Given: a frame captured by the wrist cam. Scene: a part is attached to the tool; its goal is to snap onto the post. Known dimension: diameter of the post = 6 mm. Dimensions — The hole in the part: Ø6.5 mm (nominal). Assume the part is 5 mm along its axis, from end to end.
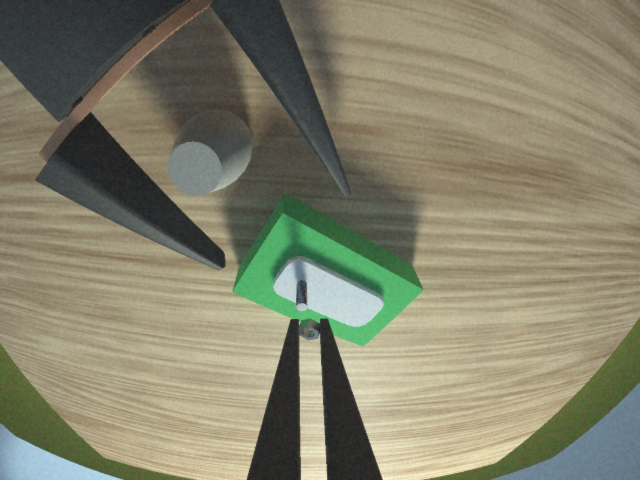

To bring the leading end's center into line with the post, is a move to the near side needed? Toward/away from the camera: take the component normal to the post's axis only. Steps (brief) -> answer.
Leading end at [310, 325], post at [301, 307]
Gap along the axis ≈ 8.8 mm
Pushed straight on, it lands at [310, 312]
Its miss has a component of 5.7 px to the far side
Scale that way ≈ 1.41 px/mm
Offset = 5.7 / 1.41 = 4.0 mm
Answer: yes
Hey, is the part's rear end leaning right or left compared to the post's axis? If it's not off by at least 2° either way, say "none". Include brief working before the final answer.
Leading end at [310, 325]
10 mm back along its center line: [305, 340]
If it were straight, that would be at [311, 341]
The difference has a component of 5.8 px left
At about 2.16 px/mm, that's 5.8 / 2.16 = 2.7 mm
Its rear end leans asin(2.7 / 10) = 16° that way, so its leading end points right
Answer: left
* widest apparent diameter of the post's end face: 12 px
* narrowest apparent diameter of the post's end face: 8 px
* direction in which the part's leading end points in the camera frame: [0.23, -0.52, 0.82]
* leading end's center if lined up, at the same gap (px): [301, 319]
